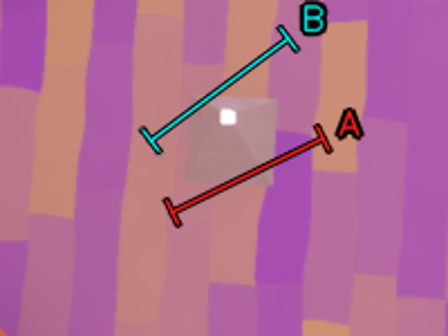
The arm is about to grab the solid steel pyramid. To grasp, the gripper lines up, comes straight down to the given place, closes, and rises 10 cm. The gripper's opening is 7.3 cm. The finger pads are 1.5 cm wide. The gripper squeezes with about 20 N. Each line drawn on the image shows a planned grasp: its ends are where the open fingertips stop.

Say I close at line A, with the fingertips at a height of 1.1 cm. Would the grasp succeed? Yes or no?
No
